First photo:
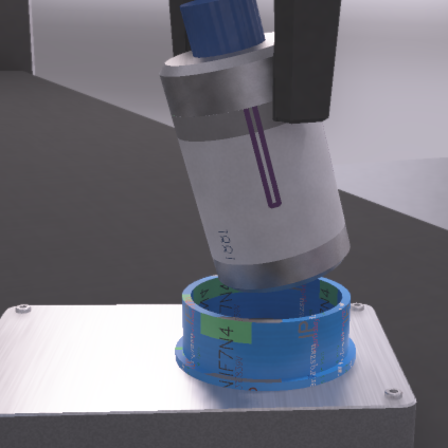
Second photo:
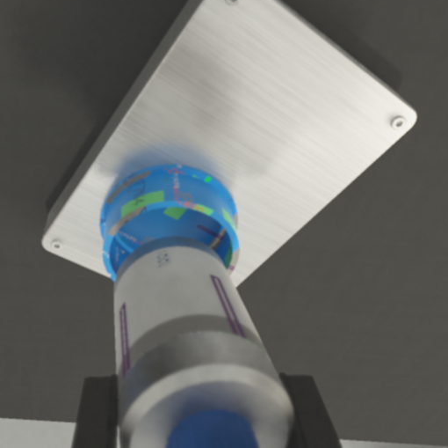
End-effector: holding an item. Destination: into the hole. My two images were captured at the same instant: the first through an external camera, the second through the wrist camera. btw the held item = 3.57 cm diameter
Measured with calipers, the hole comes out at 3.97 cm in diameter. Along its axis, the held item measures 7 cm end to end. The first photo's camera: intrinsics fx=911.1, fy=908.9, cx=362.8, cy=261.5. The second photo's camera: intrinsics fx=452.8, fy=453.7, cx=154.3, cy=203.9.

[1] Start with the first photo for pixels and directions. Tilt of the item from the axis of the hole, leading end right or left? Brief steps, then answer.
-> Leading end at [285, 266]
50 mm back along its center line: [238, 81]
If it were straight, that would be at [289, 74]
The difference has a component of 51.3 px left
At about 4.08 px/mm, that's 51.3 / 4.08 = 12.6 mm
Its tail end leans asin(12.6 / 50) = 15° that way, so its leading end points right
=> Right
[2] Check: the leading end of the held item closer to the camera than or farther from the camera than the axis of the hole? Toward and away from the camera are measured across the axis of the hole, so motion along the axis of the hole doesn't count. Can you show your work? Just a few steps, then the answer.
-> The first photo: leading end at [285, 266], hole at [267, 294]
The second photo: leading end at [170, 284], hole at [170, 256]
Let g be the gap along the axis, d the offset away from the first photo's camera, and s the offset to the right in the first photo
s ≈ 4.8 mm
In the first photo it looks 7.5 mm out along the axis: 0.95 g + 0.31 d = 7.5
In the second photo it looks -0.8 mm across the axis (right is positive): 0.75 d - 0.66 s = -0.8
Solving: g = 6.9 mm, d = 3.2 mm
=> Farther
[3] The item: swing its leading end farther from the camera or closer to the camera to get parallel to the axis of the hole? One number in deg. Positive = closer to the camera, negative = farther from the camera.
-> +5
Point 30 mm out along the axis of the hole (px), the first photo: [268, 182]
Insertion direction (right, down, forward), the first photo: [-0.04, 0.96, 0.28]
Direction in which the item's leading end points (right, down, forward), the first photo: [0.20, 0.91, 0.37]
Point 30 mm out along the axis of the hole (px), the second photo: [176, 333]
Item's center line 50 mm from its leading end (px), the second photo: [201, 410]
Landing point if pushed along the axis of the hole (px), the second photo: [169, 268]
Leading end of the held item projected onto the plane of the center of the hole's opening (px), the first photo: [285, 290]
